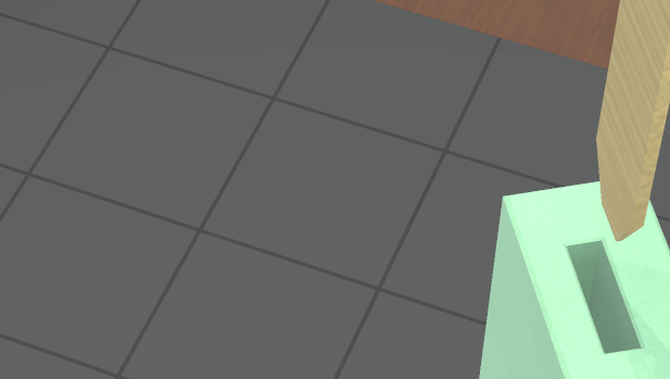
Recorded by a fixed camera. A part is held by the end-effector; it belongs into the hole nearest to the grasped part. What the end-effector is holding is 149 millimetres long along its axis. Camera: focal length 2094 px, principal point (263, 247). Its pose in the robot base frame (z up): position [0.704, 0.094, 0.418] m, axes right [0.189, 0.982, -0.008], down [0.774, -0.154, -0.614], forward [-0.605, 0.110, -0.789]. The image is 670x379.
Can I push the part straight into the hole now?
Yes. It's lined up and straight, so slide it straight in.

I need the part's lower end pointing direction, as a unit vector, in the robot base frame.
[0.01, 0.00, -1.00]

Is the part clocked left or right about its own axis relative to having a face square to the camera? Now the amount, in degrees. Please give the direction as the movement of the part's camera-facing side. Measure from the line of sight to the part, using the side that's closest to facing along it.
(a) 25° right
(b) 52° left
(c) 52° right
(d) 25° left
a

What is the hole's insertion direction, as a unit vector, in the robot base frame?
[0.00, 0.00, -1.00]

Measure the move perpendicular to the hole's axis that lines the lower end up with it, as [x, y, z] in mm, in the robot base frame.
[0.0, 0.8, 0.0]

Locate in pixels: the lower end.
(611, 222)

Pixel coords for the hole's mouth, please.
(603, 294)

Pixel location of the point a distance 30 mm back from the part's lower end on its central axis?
(642, 58)

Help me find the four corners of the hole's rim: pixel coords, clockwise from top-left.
(566, 244), (601, 238), (641, 345), (605, 352)

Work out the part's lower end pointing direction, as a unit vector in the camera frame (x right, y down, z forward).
[0.01, 0.62, 0.78]

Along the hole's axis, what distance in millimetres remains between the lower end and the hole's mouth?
15.6 mm

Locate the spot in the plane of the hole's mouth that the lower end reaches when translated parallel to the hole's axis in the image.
(597, 295)
